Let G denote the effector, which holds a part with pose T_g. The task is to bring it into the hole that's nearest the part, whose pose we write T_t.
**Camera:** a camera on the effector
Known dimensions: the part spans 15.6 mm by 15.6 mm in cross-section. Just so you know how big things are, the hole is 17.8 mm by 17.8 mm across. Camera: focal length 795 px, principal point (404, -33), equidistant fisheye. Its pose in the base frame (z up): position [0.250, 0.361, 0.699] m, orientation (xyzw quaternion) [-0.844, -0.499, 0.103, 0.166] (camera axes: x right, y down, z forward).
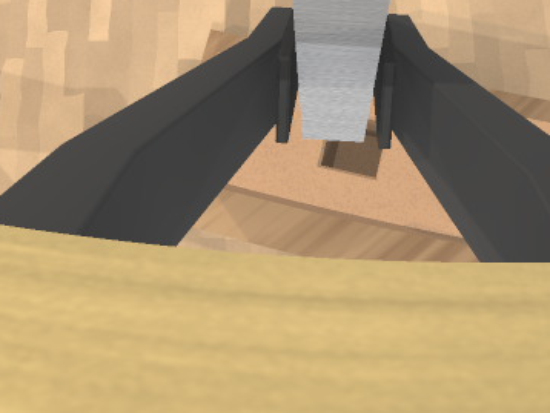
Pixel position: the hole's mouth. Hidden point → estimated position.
(354, 143)
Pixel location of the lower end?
(334, 111)
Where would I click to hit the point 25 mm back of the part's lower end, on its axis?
(336, 79)
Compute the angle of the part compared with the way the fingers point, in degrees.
38.4°
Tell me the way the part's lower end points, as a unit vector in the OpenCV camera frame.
[-0.10, 0.47, 0.88]
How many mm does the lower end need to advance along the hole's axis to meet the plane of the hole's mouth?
Can't tell exactly when looking along the axis: probably 25 to 51 mm. A look from the side would settle it.
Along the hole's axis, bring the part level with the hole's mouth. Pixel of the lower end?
(347, 141)
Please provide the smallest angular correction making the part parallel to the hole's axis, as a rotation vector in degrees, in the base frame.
[8, 2, 0]
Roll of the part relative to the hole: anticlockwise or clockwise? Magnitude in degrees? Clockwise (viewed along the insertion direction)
Anticlockwise, 11.1°
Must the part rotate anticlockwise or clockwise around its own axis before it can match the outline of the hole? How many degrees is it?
Clockwise, 11.1°
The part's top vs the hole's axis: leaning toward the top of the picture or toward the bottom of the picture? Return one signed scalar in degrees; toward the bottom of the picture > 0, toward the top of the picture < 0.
-5.5
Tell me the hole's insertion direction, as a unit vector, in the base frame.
[0.00, 0.00, -1.00]
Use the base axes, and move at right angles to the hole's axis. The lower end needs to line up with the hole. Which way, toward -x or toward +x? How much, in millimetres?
+x, 1.7 mm
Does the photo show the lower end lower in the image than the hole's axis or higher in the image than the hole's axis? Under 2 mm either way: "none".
none
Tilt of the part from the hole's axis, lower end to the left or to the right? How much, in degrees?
Left, 6.0°
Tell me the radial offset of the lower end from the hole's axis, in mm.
2.3 mm
